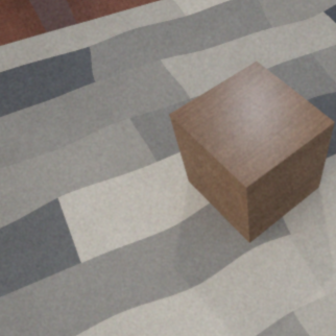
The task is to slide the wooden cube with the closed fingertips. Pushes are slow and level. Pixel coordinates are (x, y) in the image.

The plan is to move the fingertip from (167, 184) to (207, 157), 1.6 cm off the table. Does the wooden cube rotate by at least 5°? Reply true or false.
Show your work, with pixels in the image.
In the image, it goes mostly right.
The center of mass is at (253, 155). Projected to the push's height, it's at (253, 170).
The push's line passes above the center of mass.
Pushing right, above the center of mass, turns it clockwise.
Answer: true
